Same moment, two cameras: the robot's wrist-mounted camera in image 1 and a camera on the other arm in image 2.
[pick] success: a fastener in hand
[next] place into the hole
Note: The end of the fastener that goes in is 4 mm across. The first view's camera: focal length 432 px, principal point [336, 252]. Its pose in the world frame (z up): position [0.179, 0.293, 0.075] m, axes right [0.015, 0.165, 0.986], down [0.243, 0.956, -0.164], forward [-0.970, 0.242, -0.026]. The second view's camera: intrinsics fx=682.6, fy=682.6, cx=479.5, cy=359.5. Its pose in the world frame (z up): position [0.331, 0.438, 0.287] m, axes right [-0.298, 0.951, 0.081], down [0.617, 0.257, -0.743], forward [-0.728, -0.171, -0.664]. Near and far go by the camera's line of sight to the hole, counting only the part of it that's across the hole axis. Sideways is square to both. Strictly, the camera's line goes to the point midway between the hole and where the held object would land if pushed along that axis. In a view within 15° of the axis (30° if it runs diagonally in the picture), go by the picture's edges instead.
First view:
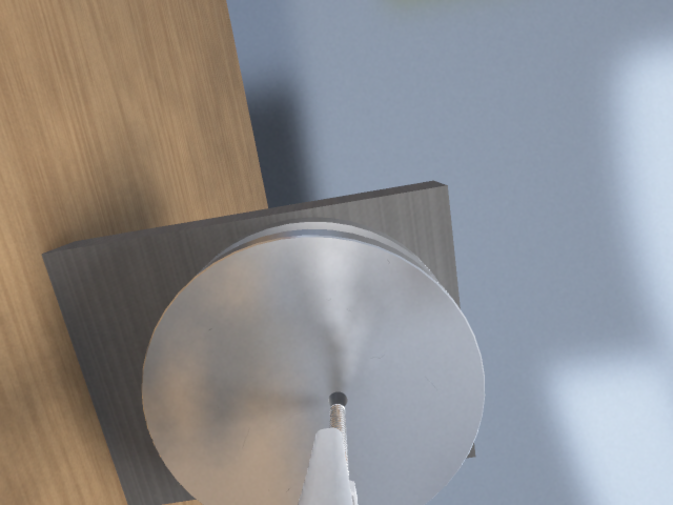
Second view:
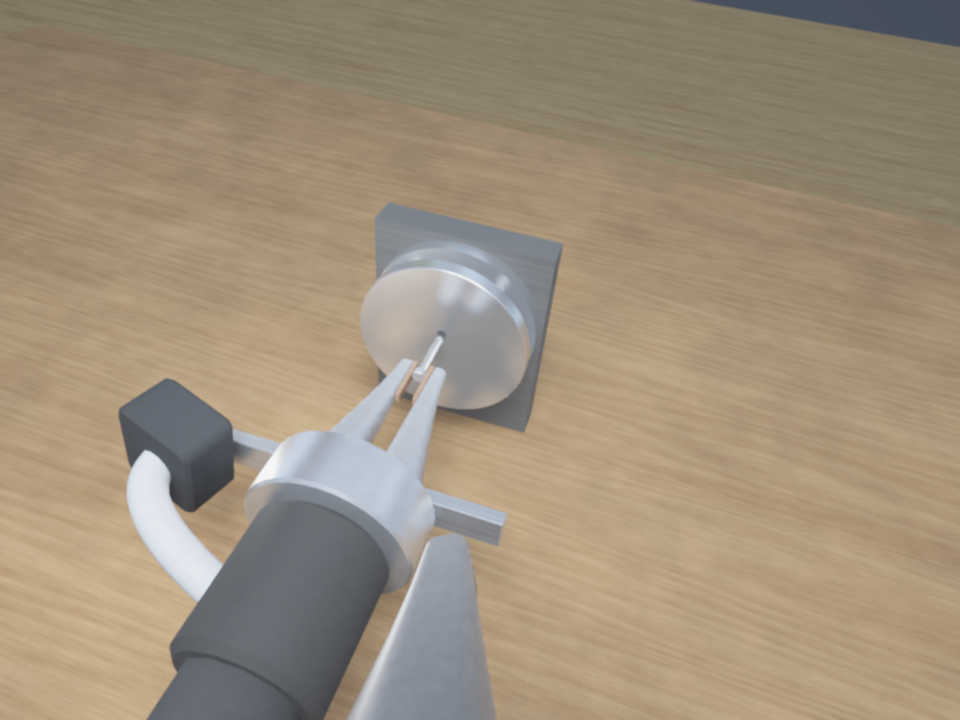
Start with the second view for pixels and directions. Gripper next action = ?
It's lined up and straight, so slide it straight in.

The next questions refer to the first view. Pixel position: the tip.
[337, 410]

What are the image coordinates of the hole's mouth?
[337, 400]

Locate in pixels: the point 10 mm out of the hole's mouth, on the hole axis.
[338, 424]

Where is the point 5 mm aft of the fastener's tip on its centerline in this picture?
[337, 422]

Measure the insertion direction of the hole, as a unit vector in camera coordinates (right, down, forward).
[-0.02, -0.24, 0.97]

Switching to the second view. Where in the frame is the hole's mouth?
[441, 334]

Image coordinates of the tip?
[439, 339]

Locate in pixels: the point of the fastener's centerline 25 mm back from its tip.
[421, 371]

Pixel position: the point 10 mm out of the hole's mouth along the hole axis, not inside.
[434, 346]

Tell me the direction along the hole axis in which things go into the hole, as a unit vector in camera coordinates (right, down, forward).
[0.30, -0.62, 0.73]

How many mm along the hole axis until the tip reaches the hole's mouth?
3.8 mm

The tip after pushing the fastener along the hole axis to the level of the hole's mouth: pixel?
[442, 335]

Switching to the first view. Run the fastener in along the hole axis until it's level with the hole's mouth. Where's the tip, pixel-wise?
[337, 401]

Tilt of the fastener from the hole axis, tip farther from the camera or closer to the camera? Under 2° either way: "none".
none

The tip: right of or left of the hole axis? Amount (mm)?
left, 0.1 mm
